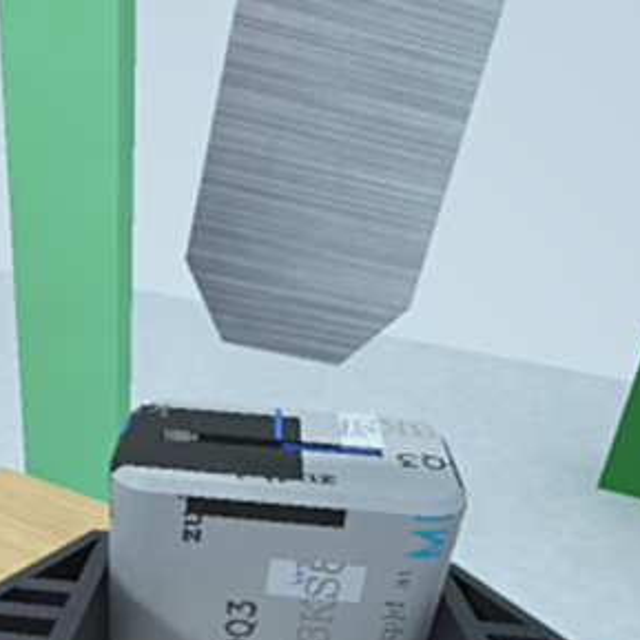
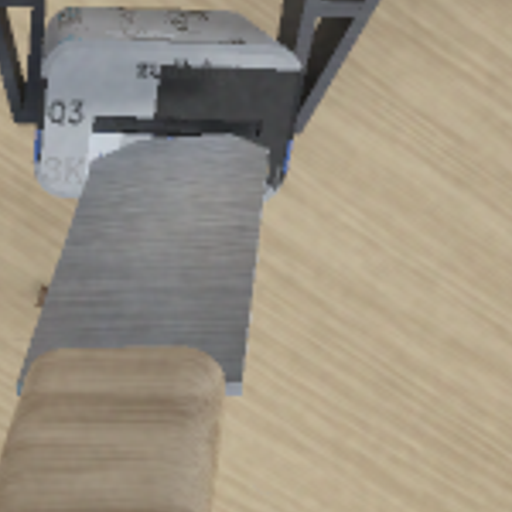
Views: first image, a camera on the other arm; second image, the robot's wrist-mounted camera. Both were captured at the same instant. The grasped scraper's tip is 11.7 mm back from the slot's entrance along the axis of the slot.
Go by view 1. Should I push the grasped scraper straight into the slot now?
No. Swing the grasped scraper's tail end 7.4 degrees left and 14.0 degrees to the near side, pivoting on its tip. Twist it 8.9 degrees clockwise, as seen from its tail end. Then push it straight in.
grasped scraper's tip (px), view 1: (280, 353)
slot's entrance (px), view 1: (271, 443)
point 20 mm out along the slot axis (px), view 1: (291, 283)
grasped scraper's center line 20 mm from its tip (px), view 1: (327, 170)
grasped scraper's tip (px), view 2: (183, 139)
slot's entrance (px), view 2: (176, 127)
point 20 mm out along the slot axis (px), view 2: (186, 149)
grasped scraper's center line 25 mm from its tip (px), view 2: (167, 208)
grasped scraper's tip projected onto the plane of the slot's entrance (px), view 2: (177, 127)
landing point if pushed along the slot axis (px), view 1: (269, 443)
